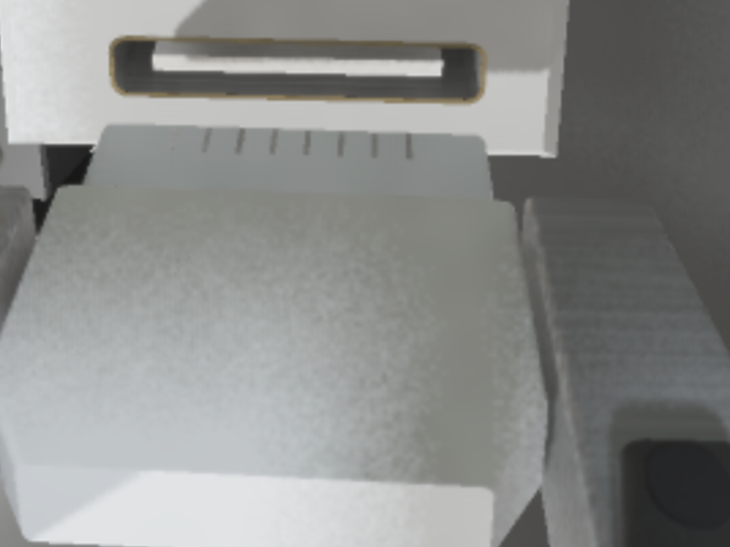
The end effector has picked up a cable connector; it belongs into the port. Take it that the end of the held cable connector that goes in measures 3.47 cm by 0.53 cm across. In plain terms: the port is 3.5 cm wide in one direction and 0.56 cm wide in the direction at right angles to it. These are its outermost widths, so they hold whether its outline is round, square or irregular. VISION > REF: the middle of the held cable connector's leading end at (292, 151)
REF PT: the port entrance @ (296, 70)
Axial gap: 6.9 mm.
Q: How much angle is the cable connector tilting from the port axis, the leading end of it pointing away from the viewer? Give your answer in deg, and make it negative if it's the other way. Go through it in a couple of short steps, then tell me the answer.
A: Leading end at (292, 151)
30 mm back along its center line: (261, 432)
If it were straight, that would be at (271, 420)
The difference has a component of 13.0 px away from the viewer
At about 11.81 px/mm, that's 13.0 / 11.81 = 1.1 mm
Its back end leans asin(1.1 / 30) = 2° that way, so its leading end points toward the viewer
=> -2
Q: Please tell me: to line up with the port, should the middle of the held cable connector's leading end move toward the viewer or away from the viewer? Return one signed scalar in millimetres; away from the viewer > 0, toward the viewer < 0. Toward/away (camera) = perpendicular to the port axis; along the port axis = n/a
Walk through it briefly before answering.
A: Leading end at (292, 151), port at (296, 70)
Gap along the axis ≈ 6.9 mm
Pushed straight in, it lands at (296, 109)
Its miss has a component of 39.4 px away from the viewer
Scale that way ≈ 9.1 px/mm
Offset = 39.4 / 9.1 = 4.3 mm
=> -4.3
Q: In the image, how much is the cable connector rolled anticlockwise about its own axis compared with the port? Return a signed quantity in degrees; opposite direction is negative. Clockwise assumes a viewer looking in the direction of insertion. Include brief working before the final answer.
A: Across its leading end, its midline runs from (104, 145) to (484, 158)
Matched to the port, that would run from (103, 144) to (484, 159)
So it's rolled about 0°
=> 0
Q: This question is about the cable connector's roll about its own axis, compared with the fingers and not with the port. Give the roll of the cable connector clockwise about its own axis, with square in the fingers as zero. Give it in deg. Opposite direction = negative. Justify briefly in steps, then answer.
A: Across its leading end, its midline runs from (104, 145) to (484, 158)
Square in the fingers, that would run from (104, 145) to (484, 158)
So it's rolled about 0°
=> 0
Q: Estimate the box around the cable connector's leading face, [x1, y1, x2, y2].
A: [102, 121, 486, 182]
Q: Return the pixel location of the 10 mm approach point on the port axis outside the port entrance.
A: (291, 130)
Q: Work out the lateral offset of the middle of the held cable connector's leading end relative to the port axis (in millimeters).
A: 4.3 mm
